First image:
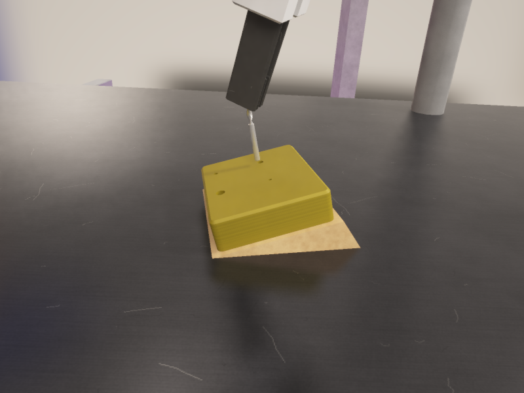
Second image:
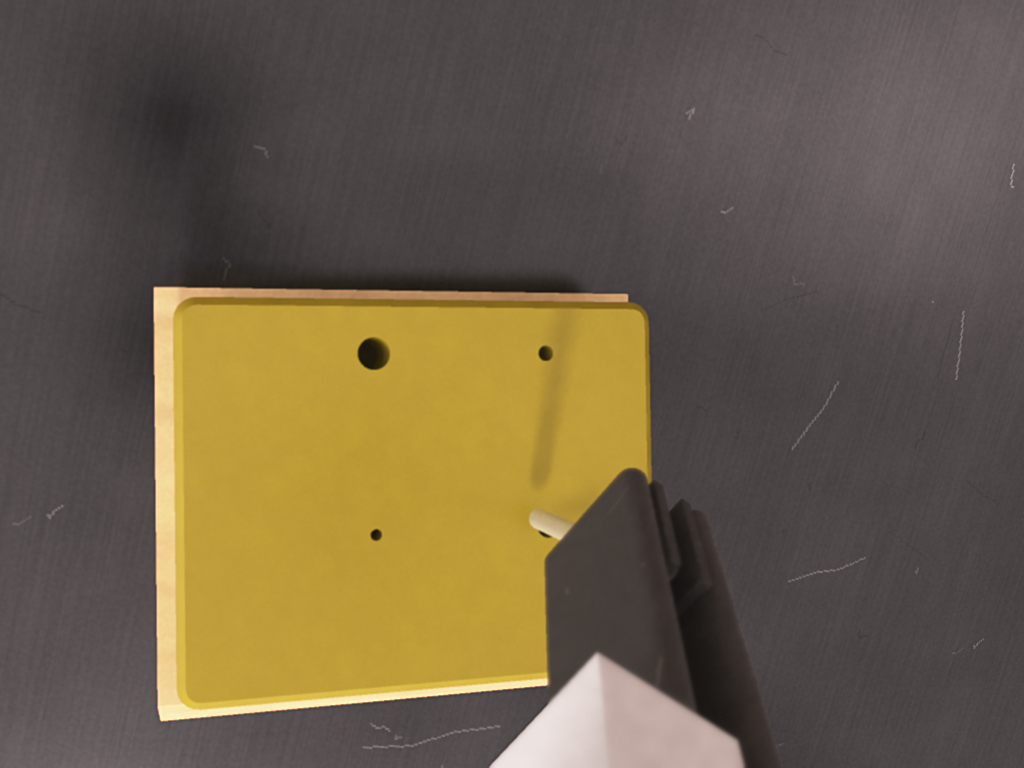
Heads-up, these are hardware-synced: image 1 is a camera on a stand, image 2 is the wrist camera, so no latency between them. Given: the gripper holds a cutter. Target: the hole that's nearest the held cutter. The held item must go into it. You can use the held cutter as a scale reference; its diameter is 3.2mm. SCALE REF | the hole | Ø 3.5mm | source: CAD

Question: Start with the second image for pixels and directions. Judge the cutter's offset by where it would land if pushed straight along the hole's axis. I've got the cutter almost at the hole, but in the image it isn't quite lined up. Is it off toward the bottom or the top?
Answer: top

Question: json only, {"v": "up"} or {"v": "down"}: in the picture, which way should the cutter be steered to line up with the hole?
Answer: {"v": "down"}

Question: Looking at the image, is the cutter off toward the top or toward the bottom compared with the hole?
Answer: It's off toward the top of the image.

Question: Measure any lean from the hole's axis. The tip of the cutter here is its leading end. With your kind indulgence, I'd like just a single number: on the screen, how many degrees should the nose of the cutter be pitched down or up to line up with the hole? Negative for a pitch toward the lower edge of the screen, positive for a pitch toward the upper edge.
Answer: -2°

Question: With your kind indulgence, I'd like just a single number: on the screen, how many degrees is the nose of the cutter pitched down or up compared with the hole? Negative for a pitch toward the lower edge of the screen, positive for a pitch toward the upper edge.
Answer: +2°

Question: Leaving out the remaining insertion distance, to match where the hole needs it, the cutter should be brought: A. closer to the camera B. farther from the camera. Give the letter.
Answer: B

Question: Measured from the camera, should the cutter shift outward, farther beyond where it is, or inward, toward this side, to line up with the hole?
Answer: Outward

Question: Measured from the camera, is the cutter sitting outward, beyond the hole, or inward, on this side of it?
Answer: Inward
